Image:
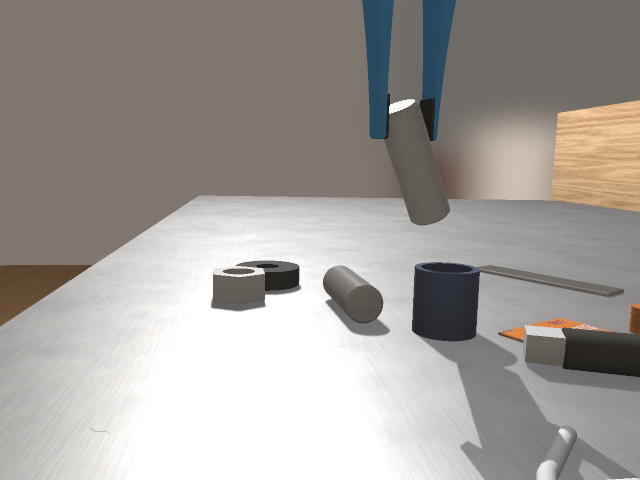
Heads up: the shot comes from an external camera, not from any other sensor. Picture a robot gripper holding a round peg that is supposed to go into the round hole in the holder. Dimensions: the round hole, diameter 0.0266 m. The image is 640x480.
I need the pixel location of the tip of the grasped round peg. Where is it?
(430, 216)
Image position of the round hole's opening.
(447, 267)
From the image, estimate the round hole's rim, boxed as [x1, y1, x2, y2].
[421, 263, 473, 272]
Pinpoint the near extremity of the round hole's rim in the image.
(447, 272)
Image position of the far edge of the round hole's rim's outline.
(446, 263)
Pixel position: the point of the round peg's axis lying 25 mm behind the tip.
(417, 174)
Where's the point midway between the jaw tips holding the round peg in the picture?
(403, 139)
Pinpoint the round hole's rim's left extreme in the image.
(421, 266)
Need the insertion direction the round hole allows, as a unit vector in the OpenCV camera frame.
[-0.02, 0.99, 0.14]
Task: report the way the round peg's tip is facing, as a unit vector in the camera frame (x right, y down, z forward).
[0.35, 0.86, 0.38]
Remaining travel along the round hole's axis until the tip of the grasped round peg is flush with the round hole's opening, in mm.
25 mm
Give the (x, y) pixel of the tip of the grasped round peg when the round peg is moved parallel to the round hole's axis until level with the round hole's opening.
(428, 263)
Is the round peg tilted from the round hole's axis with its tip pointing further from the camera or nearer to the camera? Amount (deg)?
Further, 20°
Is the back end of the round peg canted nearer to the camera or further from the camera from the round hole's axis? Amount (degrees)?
Nearer, 20°
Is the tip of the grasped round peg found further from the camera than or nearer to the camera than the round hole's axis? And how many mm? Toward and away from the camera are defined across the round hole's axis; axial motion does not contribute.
Can't tell exactly from this view: somewhere between 1 mm further and 13 mm further. A closer look or another angle would help.
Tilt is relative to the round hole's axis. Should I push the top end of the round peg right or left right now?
Right
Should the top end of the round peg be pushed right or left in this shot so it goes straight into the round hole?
Right.
